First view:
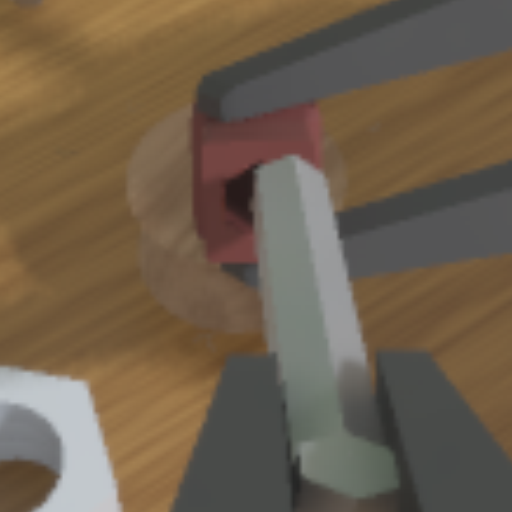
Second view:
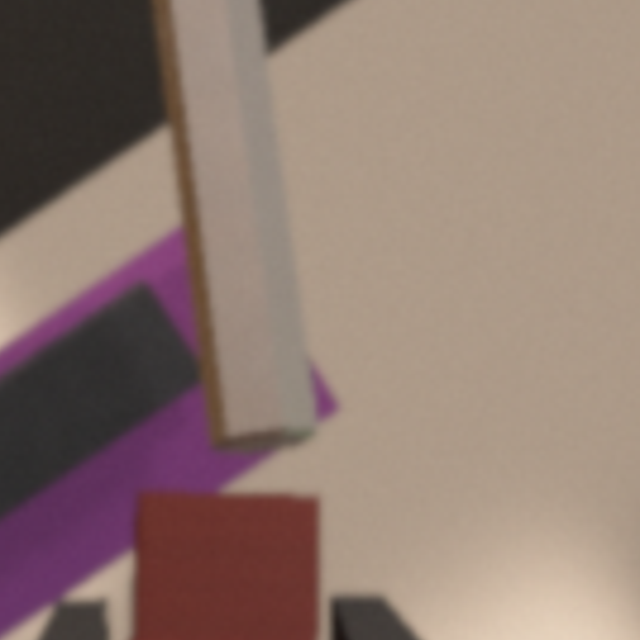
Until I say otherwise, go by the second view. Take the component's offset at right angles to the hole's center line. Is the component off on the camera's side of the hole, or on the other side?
the camera's side
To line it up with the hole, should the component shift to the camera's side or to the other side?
the other side
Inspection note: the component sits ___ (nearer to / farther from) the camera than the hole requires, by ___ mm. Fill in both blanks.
Nearer to, 3 mm
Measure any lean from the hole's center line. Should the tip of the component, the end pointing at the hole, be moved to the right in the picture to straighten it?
No
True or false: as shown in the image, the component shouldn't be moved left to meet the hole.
False
